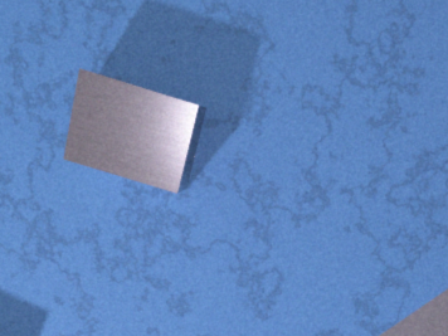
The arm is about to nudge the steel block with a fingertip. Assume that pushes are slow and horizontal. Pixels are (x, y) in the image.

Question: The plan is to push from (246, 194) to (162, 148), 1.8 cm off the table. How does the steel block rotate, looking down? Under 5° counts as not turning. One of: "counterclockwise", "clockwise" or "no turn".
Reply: no turn
